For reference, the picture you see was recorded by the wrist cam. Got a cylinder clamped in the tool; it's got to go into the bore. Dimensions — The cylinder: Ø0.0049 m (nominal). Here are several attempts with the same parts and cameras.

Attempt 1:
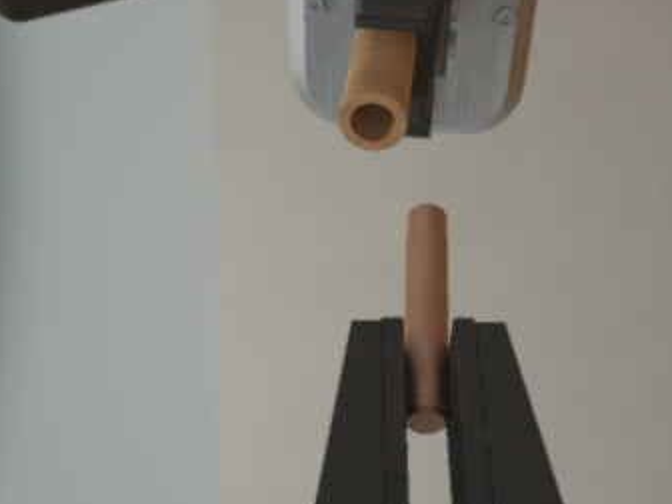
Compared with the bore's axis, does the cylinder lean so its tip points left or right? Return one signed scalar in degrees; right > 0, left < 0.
-3
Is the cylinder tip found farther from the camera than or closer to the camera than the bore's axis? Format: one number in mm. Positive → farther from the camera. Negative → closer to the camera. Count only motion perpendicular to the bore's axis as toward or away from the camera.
-7
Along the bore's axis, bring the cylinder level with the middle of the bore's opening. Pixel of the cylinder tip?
[437, 89]

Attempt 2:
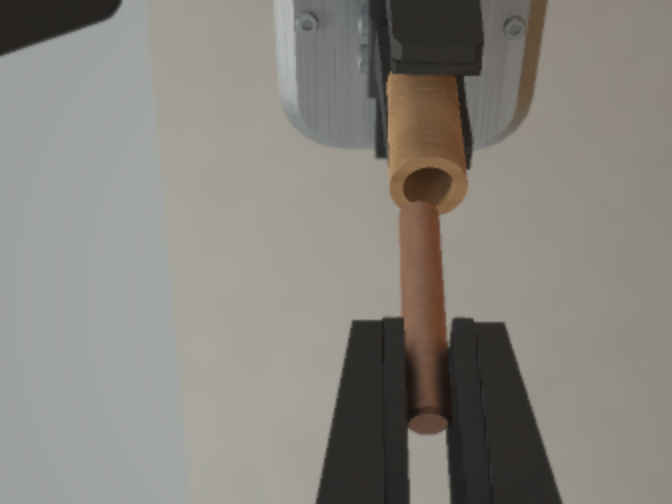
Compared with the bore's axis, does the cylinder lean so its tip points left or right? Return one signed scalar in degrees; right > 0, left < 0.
0
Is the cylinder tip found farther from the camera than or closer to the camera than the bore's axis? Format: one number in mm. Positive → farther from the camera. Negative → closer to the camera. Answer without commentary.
-4
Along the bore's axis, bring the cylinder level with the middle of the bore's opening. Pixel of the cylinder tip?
[416, 165]

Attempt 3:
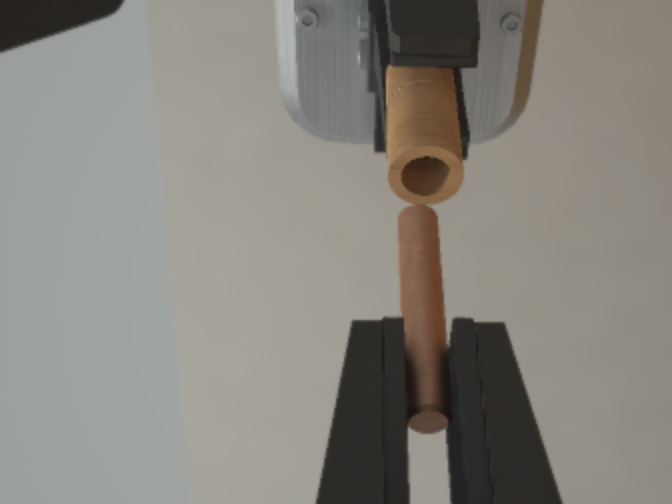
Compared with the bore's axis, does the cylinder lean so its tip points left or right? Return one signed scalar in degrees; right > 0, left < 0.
0
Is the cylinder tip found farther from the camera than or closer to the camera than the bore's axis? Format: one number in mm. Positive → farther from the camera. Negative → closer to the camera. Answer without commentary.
-4
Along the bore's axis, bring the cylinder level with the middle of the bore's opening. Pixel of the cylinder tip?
[414, 152]

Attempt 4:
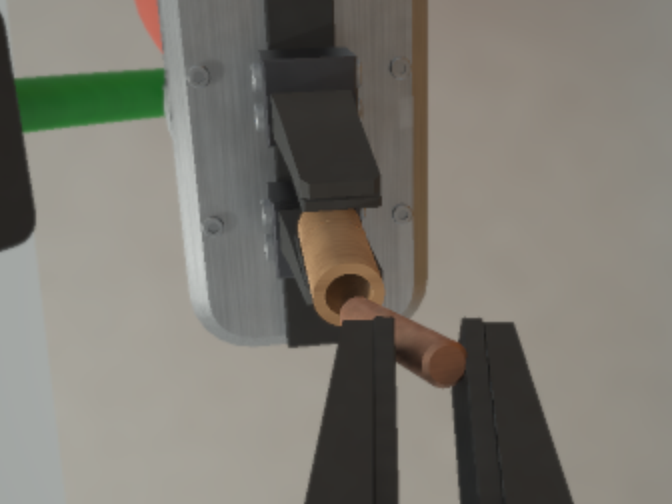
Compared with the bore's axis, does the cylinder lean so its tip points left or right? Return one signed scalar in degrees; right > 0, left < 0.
-13
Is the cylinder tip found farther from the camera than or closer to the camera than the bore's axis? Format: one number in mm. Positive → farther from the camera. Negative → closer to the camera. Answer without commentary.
-4
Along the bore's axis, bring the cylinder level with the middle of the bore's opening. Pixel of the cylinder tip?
[344, 272]

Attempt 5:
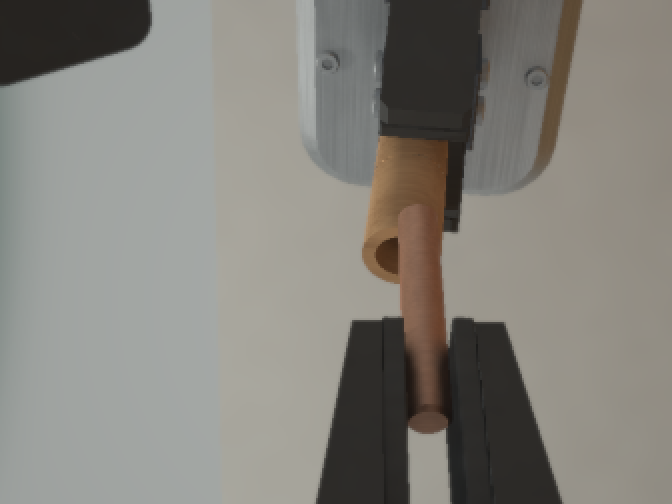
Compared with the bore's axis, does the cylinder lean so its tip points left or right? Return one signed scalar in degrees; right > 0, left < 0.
-6
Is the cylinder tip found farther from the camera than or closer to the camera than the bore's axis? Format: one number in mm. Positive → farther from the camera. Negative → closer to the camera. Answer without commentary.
-8
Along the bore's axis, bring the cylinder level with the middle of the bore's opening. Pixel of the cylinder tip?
[418, 210]

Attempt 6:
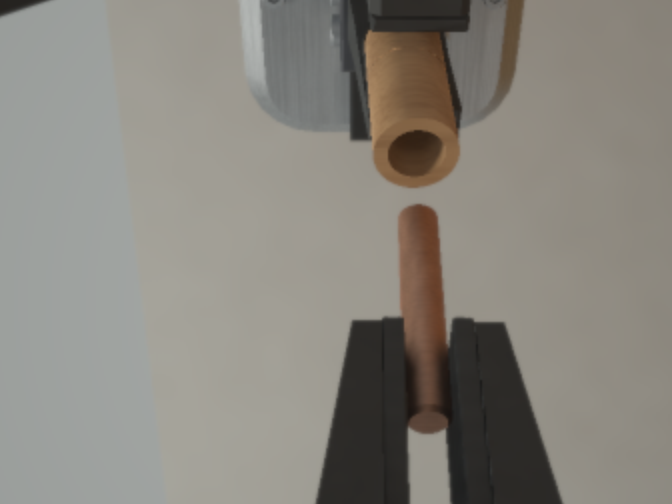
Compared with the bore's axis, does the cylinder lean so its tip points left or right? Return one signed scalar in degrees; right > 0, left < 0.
2
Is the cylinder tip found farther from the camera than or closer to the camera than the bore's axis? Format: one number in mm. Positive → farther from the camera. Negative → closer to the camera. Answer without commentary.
7
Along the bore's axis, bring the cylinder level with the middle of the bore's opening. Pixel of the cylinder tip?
[415, 201]

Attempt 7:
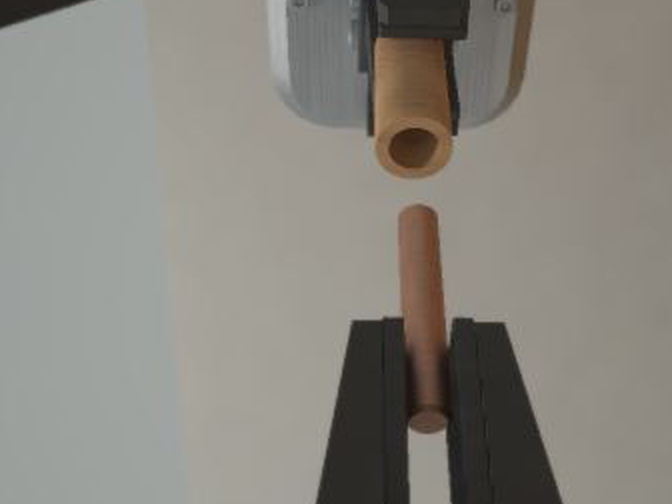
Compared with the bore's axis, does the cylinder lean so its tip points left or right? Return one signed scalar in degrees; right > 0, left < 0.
0
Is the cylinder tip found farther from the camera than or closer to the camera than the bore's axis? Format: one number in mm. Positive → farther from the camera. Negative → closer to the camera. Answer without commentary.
0
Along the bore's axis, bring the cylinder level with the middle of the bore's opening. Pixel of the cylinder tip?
[414, 148]

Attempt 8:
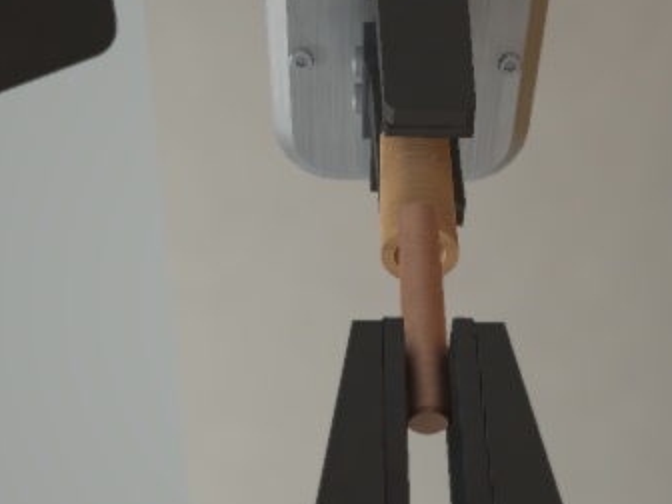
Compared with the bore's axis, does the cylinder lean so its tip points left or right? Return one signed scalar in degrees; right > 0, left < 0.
0
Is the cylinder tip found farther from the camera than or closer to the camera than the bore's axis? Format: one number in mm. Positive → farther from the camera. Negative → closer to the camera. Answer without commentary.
-9
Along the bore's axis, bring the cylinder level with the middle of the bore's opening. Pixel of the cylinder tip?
[417, 201]
